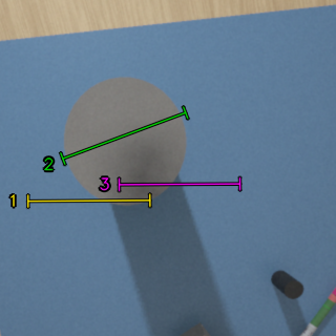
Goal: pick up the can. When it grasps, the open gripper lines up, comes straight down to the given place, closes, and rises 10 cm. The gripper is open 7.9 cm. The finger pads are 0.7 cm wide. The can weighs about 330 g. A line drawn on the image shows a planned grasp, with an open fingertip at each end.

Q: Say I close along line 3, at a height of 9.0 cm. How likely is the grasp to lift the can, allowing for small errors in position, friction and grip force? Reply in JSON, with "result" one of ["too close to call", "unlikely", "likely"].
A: {"result": "unlikely"}
